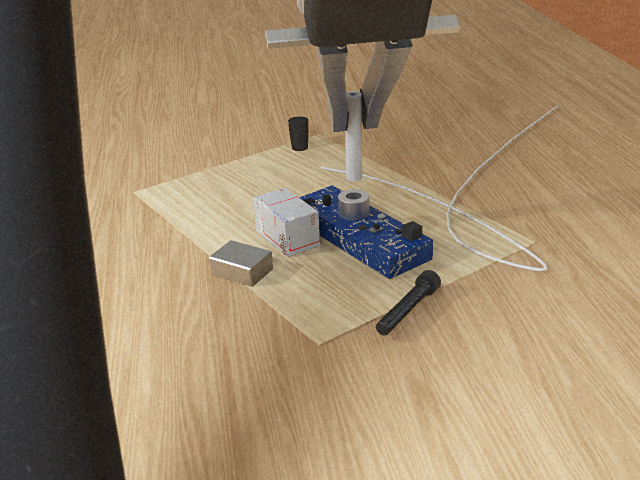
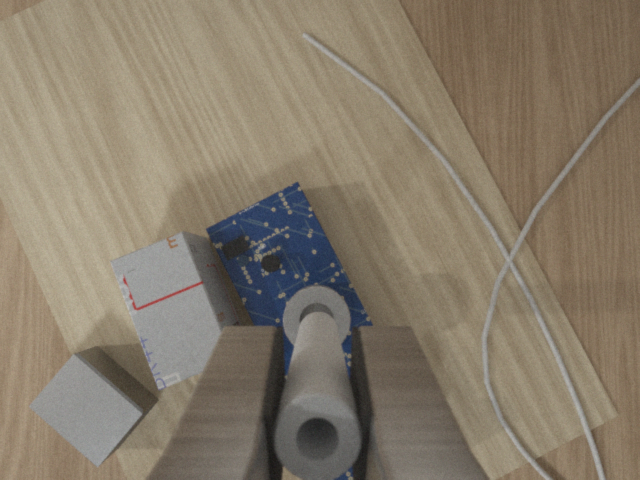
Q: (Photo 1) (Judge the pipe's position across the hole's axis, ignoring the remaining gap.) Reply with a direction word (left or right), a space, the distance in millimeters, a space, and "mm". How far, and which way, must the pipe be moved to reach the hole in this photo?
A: left 0.7 mm

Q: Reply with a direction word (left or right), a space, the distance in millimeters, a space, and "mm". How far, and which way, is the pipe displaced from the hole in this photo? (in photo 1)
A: right 0.7 mm

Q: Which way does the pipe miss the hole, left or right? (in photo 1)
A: right

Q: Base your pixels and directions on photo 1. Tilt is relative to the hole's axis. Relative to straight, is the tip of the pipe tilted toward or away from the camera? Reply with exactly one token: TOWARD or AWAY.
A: AWAY

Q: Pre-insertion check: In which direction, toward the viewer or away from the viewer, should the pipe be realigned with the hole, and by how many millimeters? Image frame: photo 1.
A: Away from the viewer, 1.1 mm
